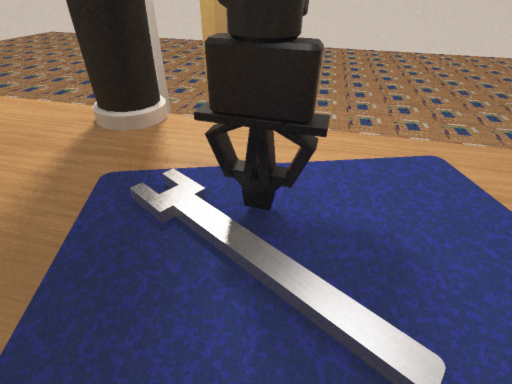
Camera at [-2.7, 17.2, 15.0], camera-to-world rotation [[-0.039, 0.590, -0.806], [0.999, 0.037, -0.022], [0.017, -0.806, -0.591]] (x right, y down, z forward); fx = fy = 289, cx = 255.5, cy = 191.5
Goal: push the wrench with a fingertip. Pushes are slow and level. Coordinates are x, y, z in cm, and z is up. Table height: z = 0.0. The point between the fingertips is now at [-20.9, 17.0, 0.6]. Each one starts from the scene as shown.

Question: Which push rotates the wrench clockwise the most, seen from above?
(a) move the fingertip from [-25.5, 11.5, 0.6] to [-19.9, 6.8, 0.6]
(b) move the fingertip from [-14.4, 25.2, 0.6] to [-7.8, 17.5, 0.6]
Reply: (b)
